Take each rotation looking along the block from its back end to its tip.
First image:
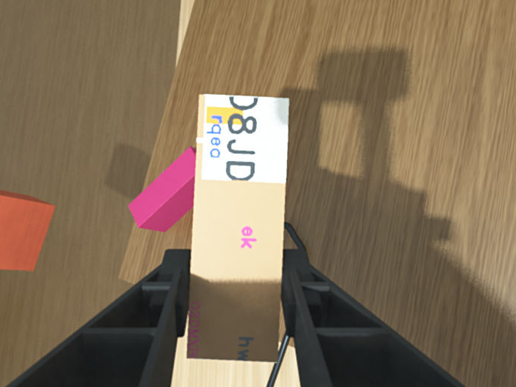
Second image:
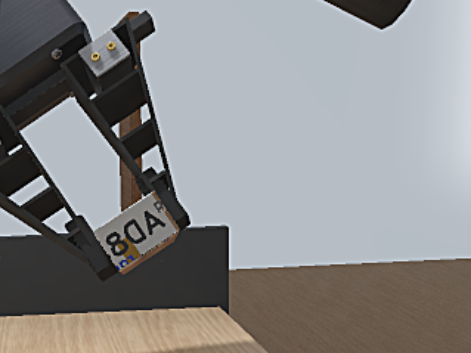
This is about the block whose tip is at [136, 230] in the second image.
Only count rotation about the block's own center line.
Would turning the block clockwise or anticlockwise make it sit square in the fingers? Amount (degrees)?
0°
